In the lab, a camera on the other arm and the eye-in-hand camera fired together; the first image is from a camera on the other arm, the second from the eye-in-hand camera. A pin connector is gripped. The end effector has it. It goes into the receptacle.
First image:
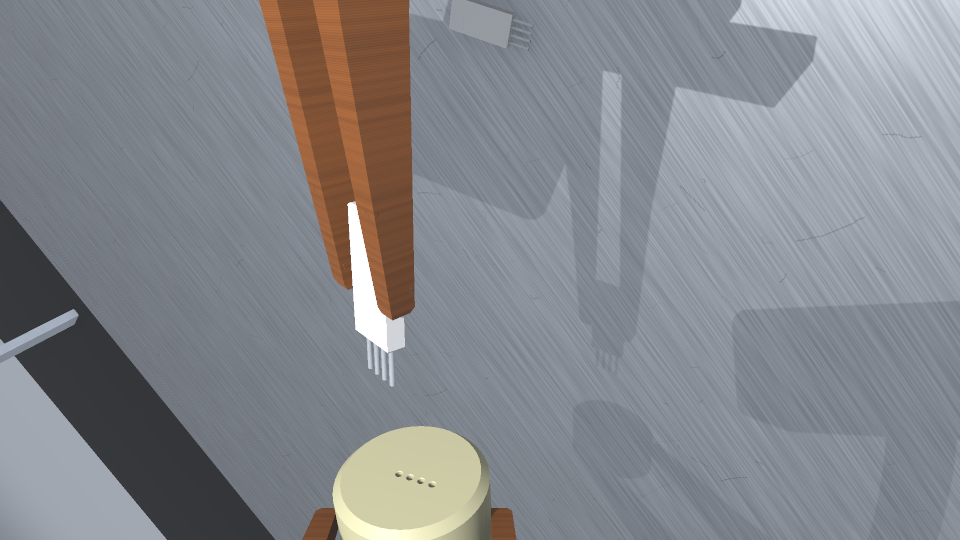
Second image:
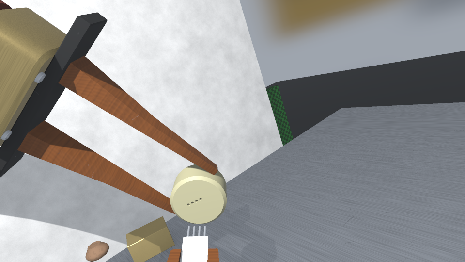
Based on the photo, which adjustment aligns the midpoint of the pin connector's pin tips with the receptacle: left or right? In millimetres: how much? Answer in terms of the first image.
3.9 mm right
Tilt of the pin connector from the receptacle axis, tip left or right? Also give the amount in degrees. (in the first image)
4 deg left
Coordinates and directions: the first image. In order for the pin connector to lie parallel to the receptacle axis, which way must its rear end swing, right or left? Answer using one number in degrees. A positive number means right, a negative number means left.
-4
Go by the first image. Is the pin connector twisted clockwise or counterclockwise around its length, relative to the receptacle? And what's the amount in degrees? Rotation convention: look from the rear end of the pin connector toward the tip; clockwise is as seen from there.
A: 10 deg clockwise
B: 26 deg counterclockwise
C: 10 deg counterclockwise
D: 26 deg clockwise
D
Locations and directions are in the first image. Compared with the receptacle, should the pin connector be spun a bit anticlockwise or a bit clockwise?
anticlockwise
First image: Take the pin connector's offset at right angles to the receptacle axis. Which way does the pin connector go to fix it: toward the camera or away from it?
Toward the camera, 1.9 mm.
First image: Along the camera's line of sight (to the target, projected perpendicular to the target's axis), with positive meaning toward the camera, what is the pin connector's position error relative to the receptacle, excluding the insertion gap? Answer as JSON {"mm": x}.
{"mm": -1.9}
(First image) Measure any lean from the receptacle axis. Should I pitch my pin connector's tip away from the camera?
Yes.
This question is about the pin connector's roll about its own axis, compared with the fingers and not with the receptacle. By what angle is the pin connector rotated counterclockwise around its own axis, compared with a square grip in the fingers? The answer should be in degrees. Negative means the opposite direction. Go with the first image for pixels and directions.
0
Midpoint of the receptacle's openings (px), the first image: (415, 479)
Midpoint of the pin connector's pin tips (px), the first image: (381, 376)
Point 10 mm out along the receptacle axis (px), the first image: (410, 439)
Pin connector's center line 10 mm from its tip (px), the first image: (379, 327)
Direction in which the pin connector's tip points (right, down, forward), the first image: [-0.02, 0.93, 0.36]
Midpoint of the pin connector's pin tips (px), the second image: (197, 226)
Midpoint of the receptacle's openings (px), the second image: (194, 202)
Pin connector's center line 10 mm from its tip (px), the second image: (195, 242)
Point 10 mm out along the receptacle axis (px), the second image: (192, 213)
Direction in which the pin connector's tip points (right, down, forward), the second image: [-0.05, -0.43, 0.90]
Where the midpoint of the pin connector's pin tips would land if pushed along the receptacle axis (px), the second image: (200, 198)
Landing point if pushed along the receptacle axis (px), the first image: (395, 475)
